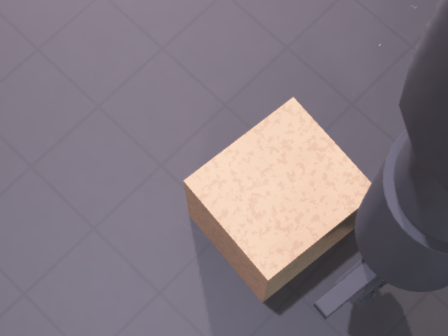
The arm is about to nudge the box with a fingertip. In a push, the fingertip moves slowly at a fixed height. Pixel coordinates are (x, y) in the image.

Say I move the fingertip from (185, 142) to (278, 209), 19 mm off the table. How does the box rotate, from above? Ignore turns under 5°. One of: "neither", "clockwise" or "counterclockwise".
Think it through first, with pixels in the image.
In the image, it goes mostly right.
The center of mass is at (277, 203). Projected to the push's height, it's at (276, 209).
The push's line passes through the center of mass.
Pushing right, through the center of mass, slides it with almost no turn.
Answer: neither
